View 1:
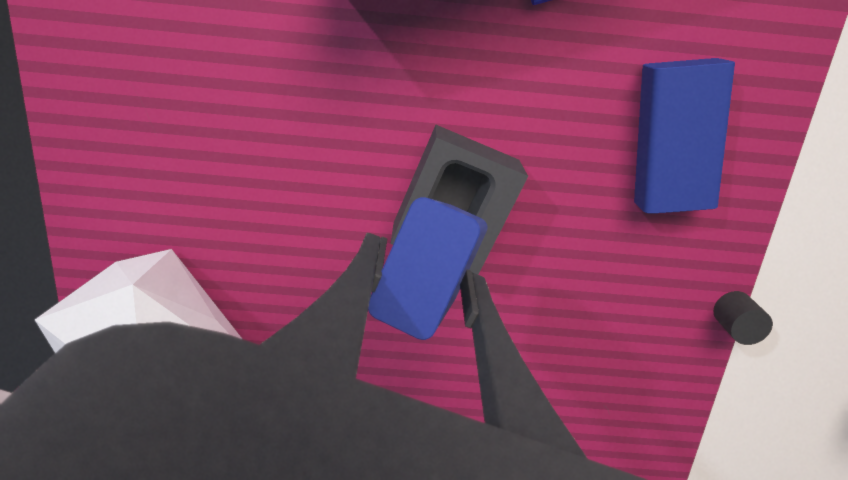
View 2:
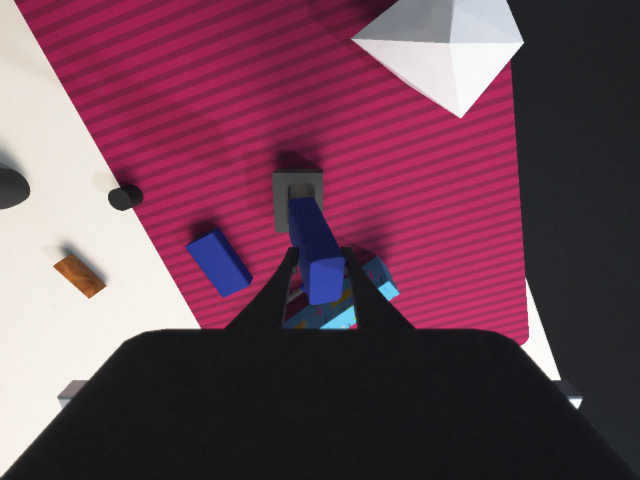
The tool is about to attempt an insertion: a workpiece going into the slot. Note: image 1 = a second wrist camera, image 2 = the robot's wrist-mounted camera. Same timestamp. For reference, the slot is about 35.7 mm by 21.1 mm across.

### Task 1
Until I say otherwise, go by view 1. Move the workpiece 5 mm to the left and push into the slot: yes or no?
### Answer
No. That move goes the wrong way. Tilt the workpiece's back end 5° to the right and 21° away from the viewer, pivoting on its tip. Shift the workpiece 5 mm to the right. Then guide it straight in.
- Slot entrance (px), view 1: (454, 207)
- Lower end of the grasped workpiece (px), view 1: (447, 254)
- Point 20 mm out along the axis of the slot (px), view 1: (456, 224)
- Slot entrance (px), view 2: (300, 205)
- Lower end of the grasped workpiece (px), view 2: (301, 218)
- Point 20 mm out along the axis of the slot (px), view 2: (298, 211)
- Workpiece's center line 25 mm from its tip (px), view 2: (310, 239)
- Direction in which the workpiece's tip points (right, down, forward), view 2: [-0.26, -0.59, 0.77]
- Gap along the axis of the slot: 48 mm
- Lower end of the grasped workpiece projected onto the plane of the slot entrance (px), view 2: (305, 202)
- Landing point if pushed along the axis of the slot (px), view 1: (443, 208)
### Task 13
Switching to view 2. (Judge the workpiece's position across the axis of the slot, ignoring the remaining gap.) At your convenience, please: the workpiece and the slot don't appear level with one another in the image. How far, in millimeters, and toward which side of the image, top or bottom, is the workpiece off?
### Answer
Toward the top, 3 mm
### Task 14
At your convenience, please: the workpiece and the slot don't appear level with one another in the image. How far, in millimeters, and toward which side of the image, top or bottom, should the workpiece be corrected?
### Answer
Toward the bottom, 3 mm
